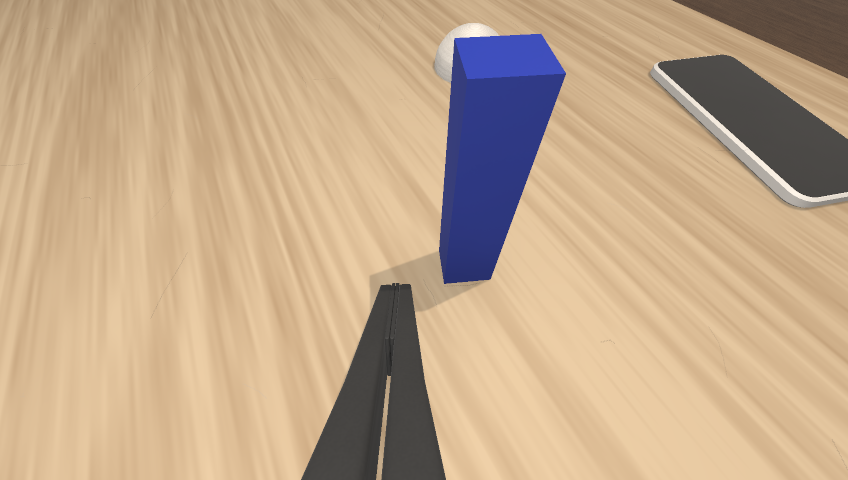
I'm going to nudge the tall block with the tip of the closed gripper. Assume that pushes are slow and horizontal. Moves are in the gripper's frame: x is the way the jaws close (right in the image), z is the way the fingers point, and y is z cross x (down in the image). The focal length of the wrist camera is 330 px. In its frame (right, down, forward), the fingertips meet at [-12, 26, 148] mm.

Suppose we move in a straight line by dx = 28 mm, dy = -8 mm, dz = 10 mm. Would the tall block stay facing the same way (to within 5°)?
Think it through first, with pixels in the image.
The push goes from [396, 298] to [456, 271].
In the image, it goes mostly right.
The center of mass is at [478, 196]. Projected to the push's height, it's at [466, 255].
The push's line passes below the center of mass.
Pushing right, below the center of mass, turns it counterclockwise.
Answer: No
